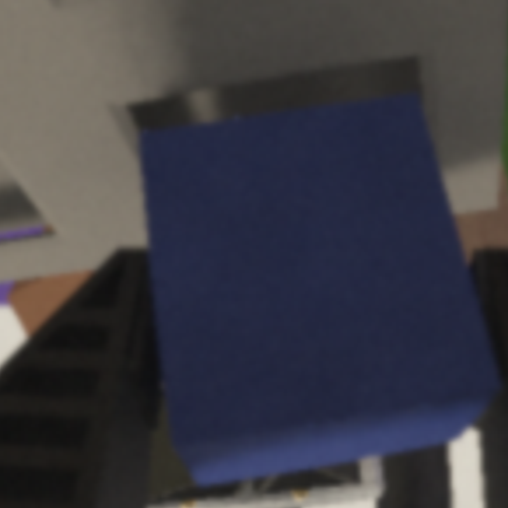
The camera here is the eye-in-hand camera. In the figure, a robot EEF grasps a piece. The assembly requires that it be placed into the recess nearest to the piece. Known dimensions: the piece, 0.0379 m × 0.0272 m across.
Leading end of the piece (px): x=280, y=164
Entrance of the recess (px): x=288, y=148
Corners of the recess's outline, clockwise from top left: x=123, y=110, x=420, y=59, x=428, y=181, x=182, y=220
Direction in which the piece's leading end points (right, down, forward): [-0.18, -0.87, 0.46]
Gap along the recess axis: 2.8 mm
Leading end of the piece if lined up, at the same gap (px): x=289, y=163
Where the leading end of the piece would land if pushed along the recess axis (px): x=279, y=148
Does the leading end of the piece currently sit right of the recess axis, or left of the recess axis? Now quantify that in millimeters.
Left, 1.3 mm
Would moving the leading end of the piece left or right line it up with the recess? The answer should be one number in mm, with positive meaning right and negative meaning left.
1.3
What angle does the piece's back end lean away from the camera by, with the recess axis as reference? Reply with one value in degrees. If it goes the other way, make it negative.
4
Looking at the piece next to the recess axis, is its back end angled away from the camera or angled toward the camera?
Away
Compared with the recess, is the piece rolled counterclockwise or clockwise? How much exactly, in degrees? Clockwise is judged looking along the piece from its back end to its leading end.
Clockwise, 9°
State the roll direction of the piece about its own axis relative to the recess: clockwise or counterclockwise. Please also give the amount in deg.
Clockwise, 9°
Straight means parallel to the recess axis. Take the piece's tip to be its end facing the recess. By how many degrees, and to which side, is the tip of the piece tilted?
5° to the left
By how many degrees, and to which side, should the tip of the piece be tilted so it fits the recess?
5° to the right
